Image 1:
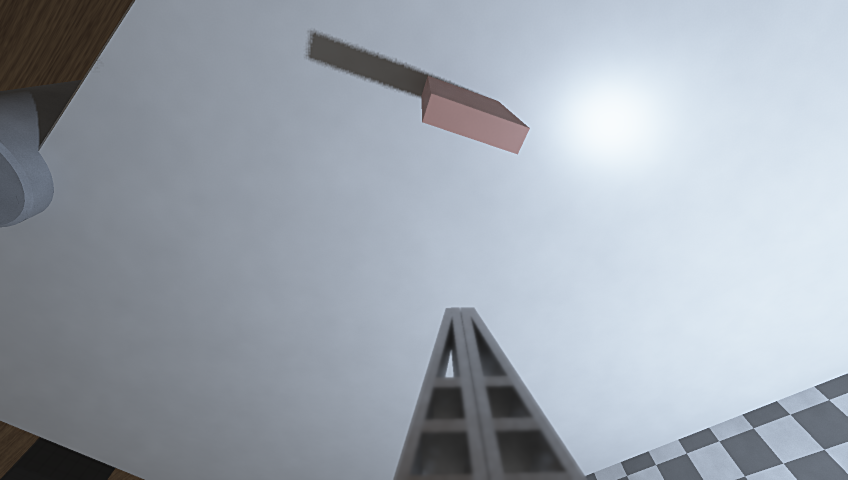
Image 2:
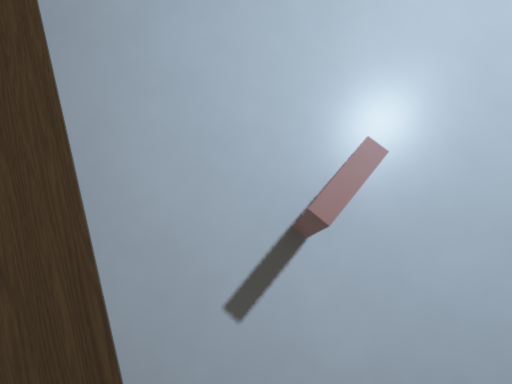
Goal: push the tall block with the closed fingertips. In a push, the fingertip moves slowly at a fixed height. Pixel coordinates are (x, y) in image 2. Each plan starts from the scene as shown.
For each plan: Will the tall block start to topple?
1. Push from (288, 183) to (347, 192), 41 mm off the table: Yes.
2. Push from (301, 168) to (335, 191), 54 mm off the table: Yes.
